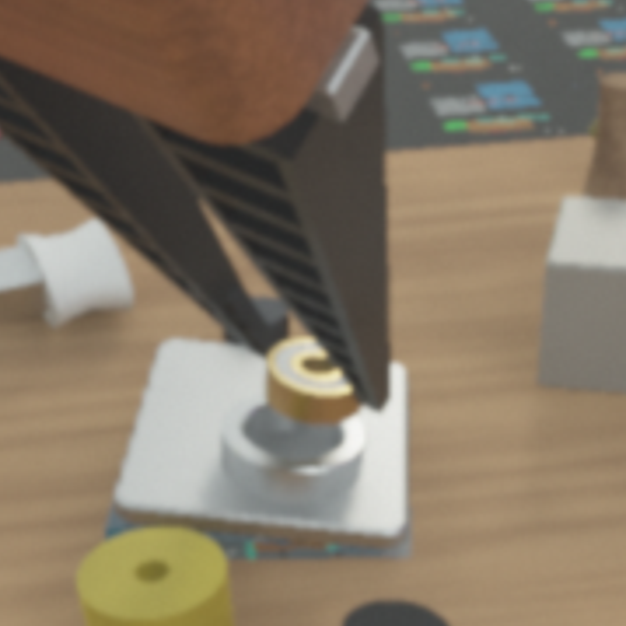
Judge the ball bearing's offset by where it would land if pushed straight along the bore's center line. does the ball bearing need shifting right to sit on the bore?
no
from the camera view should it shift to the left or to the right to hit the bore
to the left
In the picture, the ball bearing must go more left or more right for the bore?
More left
